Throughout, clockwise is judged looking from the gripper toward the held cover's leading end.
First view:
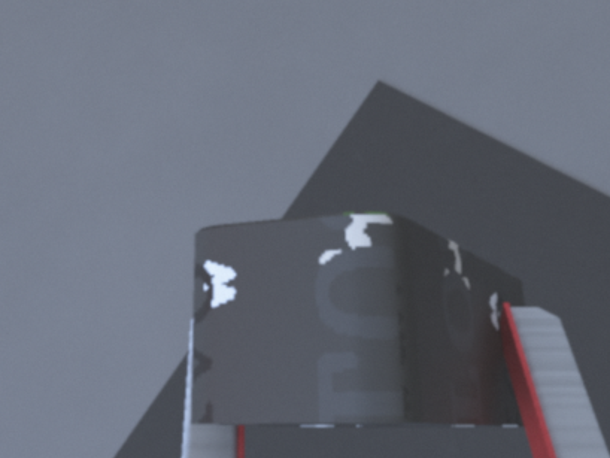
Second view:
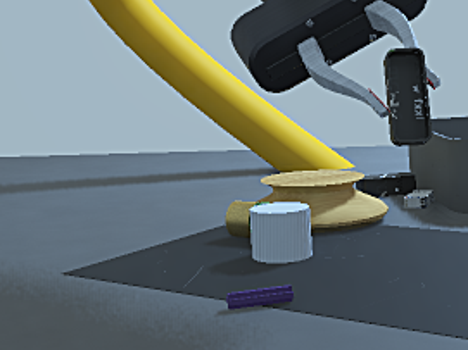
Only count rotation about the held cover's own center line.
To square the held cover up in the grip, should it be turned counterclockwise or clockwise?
Clockwise
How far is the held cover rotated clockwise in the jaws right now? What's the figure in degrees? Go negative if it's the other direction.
-27
